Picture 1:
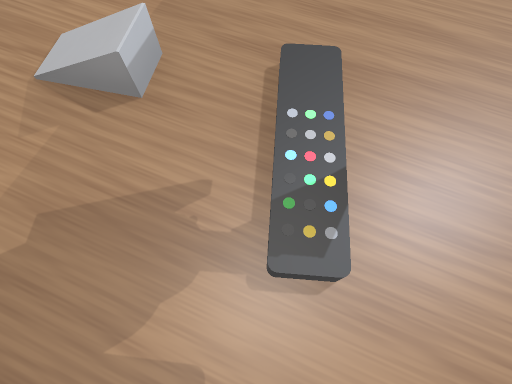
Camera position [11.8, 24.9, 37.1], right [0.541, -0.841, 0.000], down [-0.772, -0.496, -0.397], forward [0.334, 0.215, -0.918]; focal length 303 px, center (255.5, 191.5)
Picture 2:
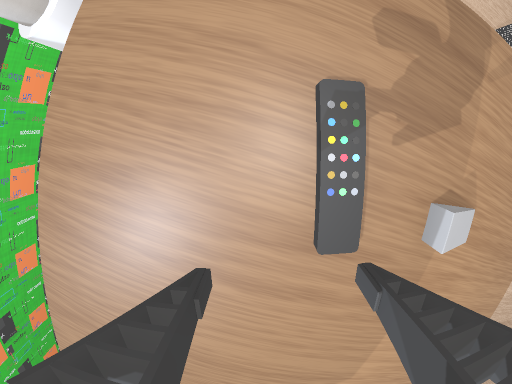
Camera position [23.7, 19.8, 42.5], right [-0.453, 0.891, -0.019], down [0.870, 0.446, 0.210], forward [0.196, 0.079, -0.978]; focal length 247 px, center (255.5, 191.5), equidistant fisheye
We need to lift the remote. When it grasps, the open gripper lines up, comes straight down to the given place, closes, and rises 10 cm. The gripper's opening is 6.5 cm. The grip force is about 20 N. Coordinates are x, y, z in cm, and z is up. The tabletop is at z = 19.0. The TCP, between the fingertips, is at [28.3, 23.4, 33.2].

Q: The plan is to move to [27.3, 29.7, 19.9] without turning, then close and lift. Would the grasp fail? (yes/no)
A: no
